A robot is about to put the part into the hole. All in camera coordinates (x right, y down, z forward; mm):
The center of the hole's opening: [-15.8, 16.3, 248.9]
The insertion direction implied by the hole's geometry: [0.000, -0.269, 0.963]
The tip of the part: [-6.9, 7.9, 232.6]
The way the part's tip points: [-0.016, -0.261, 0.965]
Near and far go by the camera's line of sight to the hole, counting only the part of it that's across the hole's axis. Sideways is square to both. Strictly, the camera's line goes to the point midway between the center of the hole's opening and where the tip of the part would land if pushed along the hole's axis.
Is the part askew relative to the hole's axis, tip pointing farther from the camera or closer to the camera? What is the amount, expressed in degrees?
farther, 1°
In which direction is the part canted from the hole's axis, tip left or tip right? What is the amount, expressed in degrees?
left, 1°
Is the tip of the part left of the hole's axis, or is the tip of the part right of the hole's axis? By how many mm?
right, 7 mm
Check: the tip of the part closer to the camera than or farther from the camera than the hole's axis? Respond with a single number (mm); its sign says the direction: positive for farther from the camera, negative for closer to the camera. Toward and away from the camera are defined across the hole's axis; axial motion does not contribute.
-14
